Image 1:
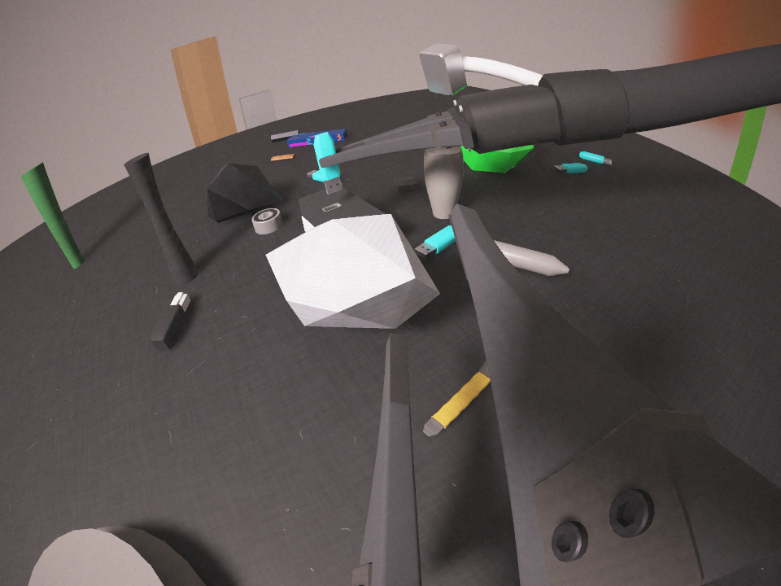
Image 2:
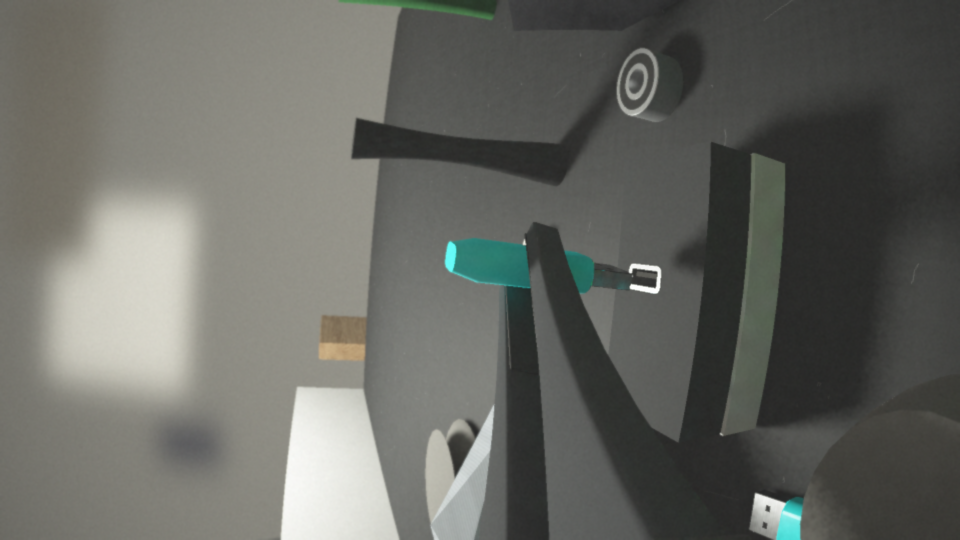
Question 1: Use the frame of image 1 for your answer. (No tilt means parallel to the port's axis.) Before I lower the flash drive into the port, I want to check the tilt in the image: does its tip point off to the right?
Yes
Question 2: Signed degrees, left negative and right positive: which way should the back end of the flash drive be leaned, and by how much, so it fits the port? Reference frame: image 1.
+3°
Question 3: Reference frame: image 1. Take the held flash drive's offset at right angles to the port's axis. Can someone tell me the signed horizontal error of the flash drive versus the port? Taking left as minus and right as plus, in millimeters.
+4 mm
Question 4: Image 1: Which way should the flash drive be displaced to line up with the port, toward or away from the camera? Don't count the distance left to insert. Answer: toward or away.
toward
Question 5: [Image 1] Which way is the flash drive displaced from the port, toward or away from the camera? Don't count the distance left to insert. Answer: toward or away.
away
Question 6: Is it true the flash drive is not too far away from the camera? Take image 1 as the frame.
No
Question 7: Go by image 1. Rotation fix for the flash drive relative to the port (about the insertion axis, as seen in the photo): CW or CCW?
CCW
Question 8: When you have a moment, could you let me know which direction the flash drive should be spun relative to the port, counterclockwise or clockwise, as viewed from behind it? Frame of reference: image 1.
Counterclockwise
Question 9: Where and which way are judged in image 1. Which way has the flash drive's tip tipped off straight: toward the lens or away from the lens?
Toward the lens, by 2°.
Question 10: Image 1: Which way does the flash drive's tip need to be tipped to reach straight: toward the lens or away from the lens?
Away from the lens, by 2°.
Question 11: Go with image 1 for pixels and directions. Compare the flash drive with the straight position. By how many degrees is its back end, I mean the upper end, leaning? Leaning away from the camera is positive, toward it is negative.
+2°
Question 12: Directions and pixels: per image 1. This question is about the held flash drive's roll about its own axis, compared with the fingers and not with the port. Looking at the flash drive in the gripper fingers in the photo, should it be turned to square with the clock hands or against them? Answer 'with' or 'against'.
with
